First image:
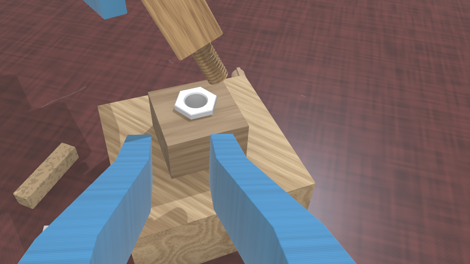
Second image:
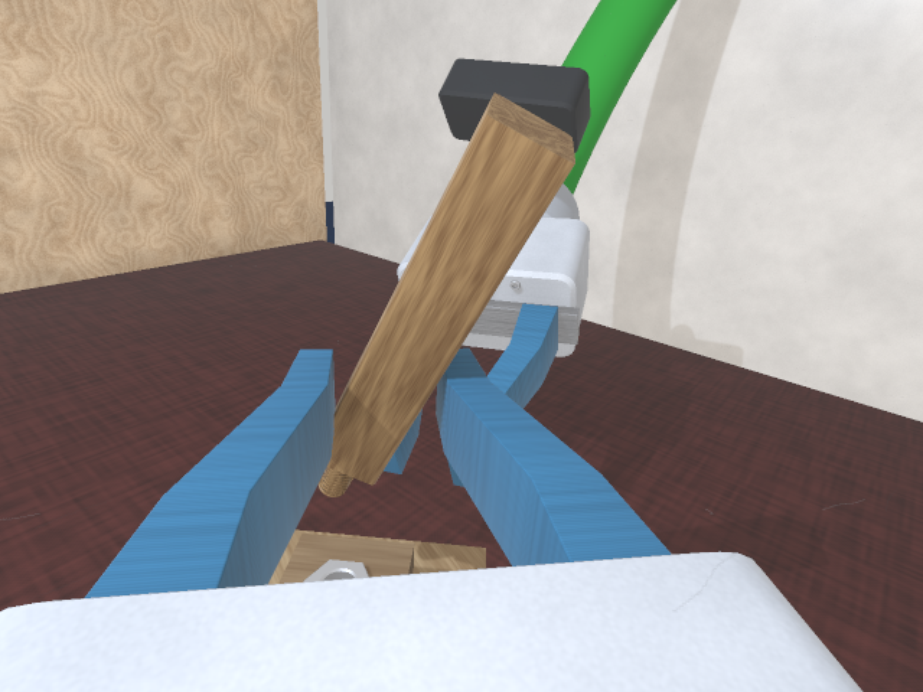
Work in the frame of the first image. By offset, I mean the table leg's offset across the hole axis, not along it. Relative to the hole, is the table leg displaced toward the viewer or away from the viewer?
Toward the viewer
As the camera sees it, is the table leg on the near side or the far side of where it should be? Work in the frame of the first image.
the near side
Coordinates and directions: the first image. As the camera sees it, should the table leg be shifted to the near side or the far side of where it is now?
the far side
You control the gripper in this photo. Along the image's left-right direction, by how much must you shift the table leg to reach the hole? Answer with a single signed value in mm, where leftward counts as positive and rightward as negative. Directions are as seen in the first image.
+10.9 mm
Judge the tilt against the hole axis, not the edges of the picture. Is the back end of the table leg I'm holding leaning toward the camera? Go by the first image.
No.
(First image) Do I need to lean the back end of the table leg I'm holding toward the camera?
Yes.
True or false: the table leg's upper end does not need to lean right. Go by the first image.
false
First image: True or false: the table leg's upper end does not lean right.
true
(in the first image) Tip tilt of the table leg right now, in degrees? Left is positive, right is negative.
-27°
